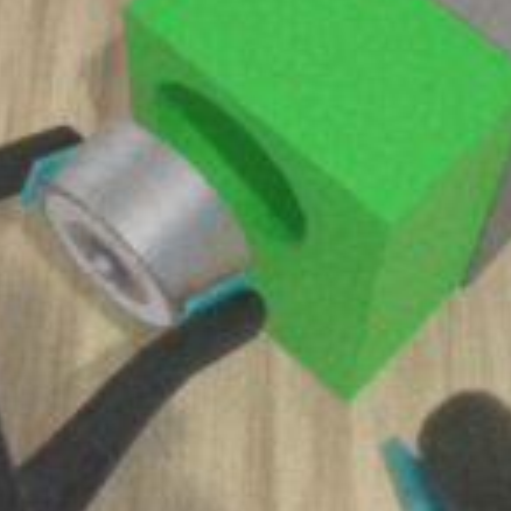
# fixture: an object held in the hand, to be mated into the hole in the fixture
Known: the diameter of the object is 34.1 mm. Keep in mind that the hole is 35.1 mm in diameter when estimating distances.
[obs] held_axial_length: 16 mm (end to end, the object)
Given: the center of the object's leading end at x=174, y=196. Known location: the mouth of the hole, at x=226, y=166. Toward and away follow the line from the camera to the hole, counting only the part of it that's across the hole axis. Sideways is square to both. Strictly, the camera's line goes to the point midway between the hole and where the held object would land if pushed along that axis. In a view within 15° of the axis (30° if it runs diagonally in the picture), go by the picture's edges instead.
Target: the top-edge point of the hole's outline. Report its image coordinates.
x=155, y=89
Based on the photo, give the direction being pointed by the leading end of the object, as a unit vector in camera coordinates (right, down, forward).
[0.67, -0.63, 0.40]
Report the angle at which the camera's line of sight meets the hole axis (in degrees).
70
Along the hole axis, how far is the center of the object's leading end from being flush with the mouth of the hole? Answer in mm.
9 mm
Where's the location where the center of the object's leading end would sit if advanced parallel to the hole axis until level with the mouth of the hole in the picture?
x=212, y=161
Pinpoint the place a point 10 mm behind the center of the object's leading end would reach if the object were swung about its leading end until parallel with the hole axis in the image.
x=131, y=236
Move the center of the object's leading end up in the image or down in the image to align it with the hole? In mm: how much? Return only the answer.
2 mm down
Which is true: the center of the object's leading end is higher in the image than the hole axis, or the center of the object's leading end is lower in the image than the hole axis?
Higher
